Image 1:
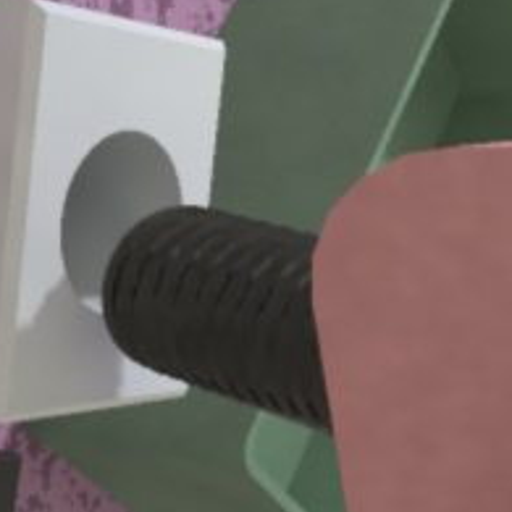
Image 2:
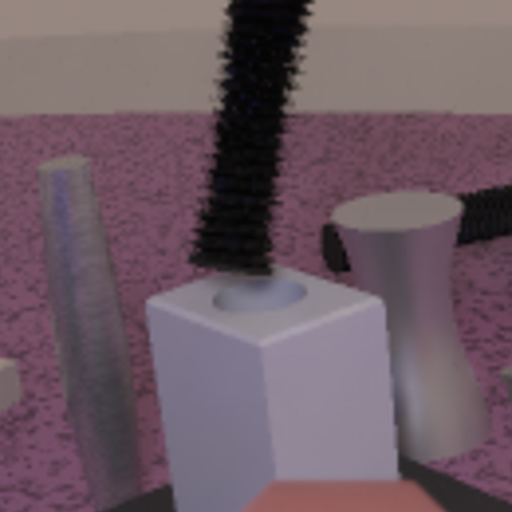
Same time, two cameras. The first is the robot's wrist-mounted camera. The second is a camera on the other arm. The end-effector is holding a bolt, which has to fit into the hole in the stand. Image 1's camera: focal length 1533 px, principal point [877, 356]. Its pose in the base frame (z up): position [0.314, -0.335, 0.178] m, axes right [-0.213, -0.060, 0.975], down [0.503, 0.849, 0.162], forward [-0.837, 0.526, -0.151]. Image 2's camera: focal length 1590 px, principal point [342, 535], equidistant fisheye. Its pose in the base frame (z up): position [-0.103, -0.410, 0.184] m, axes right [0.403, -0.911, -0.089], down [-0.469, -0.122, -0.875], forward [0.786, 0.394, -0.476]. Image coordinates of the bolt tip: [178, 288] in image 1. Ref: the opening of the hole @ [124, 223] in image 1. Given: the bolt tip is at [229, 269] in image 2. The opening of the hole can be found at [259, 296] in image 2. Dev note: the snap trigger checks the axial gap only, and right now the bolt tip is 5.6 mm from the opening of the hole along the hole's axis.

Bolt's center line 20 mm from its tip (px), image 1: [298, 325]
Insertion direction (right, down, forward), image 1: [-0.98, -0.16, 0.15]
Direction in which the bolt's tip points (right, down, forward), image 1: [-0.85, -0.22, 0.47]
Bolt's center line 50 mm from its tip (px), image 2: [263, 41]
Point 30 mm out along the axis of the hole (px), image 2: [244, 163]
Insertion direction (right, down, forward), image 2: [0.09, 0.87, 0.48]
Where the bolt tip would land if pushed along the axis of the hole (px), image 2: [232, 293]
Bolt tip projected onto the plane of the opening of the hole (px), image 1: [133, 280]

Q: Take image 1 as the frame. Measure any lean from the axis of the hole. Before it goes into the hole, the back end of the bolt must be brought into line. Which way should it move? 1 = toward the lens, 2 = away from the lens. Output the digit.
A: 2

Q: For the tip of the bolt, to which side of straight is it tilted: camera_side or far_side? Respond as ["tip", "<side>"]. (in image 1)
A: ["tip", "far_side"]

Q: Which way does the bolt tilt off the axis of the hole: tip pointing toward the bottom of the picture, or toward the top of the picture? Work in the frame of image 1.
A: Up

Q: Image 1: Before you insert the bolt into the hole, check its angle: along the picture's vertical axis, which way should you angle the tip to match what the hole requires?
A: Down

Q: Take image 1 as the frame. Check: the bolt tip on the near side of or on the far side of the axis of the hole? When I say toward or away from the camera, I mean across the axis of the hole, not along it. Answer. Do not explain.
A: Far side

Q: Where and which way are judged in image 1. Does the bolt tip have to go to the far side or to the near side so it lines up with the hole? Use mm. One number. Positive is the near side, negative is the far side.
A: 3
